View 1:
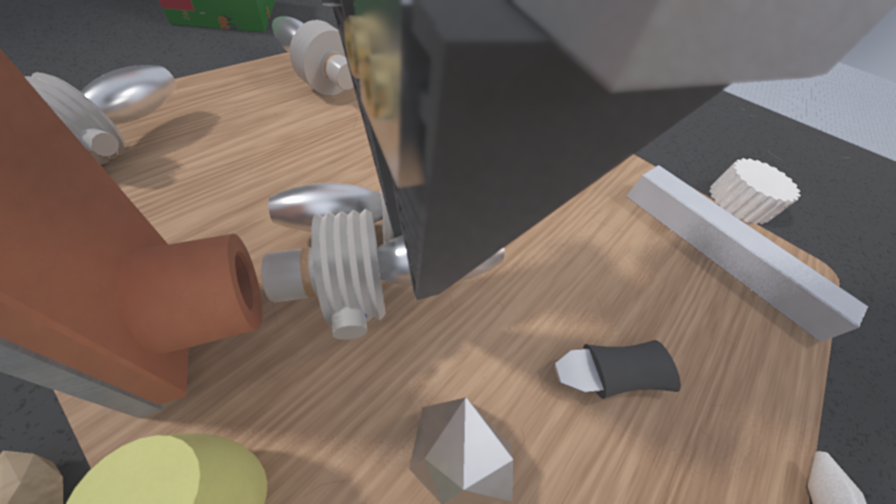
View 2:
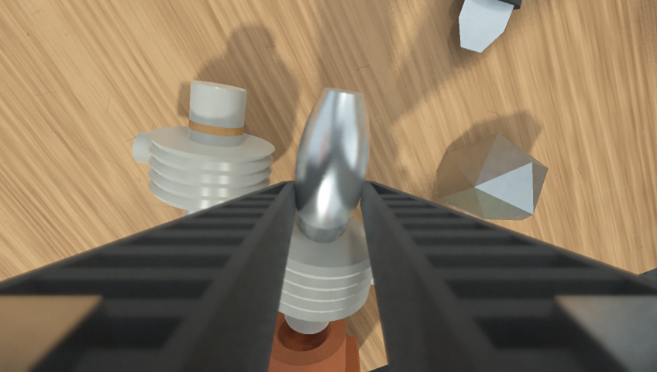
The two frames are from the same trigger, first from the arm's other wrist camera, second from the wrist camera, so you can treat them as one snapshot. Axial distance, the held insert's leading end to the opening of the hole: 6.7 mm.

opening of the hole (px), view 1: (246, 281)
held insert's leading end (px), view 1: (270, 277)
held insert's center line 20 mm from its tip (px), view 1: (340, 268)
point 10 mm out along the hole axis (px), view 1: (283, 274)
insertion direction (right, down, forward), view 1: [-0.92, 0.22, -0.32]
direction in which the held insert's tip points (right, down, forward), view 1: [-0.97, 0.13, -0.20]
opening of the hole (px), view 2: (303, 328)
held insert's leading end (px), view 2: (307, 316)
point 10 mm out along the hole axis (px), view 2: (302, 304)
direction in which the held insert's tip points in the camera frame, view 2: [-0.15, 0.92, 0.37]
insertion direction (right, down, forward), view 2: [0.00, 0.95, 0.32]
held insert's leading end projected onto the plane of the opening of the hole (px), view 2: (307, 332)
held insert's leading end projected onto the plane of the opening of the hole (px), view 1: (245, 283)

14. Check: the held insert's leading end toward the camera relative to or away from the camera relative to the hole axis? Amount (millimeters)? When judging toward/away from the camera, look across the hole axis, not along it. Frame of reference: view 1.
2 mm toward

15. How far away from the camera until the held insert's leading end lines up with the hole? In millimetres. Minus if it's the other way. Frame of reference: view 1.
2

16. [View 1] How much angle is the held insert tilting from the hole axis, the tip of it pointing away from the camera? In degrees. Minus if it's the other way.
8

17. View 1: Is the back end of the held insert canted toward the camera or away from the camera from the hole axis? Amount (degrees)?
8° toward
